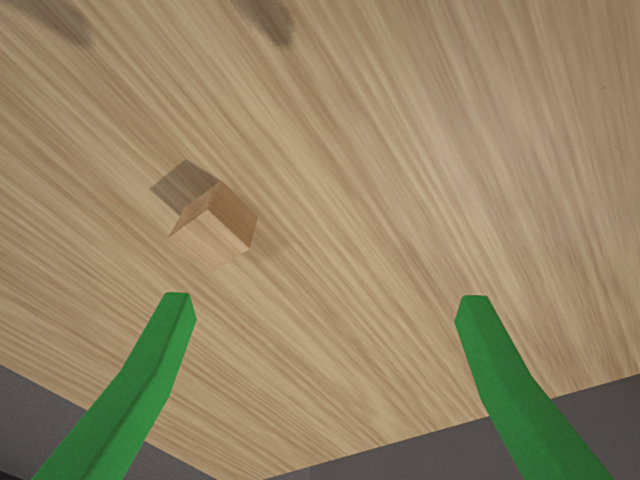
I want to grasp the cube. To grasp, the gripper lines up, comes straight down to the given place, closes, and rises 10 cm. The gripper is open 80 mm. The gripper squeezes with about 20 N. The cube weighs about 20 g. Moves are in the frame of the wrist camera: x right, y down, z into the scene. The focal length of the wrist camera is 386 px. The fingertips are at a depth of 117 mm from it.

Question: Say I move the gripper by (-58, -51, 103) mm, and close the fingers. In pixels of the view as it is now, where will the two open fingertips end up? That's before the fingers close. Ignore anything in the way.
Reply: (150, 185) and (290, 186)

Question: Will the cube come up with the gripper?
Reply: No
